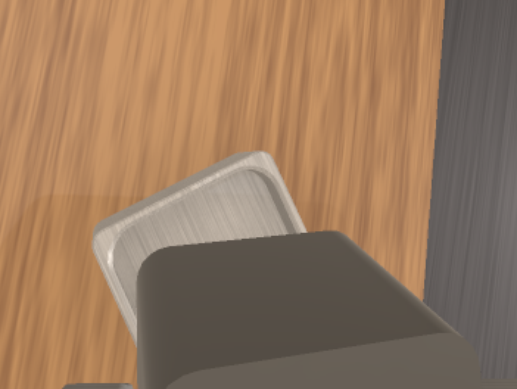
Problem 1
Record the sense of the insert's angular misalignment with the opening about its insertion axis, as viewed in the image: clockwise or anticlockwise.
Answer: clockwise

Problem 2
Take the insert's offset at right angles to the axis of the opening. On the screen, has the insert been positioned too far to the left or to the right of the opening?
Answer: It has been positioned too far to the left.

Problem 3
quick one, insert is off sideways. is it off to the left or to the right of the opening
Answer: to the left

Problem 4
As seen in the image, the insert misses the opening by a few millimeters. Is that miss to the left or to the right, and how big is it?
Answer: To the left, 3.4 mm

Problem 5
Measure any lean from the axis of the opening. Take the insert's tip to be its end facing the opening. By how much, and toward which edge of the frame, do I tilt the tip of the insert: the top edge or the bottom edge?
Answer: 10° toward the bottom edge

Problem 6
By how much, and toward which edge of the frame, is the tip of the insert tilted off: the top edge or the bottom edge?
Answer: 10° toward the top edge

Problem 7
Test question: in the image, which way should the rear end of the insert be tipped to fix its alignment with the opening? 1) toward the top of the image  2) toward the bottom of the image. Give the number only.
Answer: 1

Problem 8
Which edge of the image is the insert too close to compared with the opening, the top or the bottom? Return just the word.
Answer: bottom

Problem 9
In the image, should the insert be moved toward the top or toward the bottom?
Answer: Top
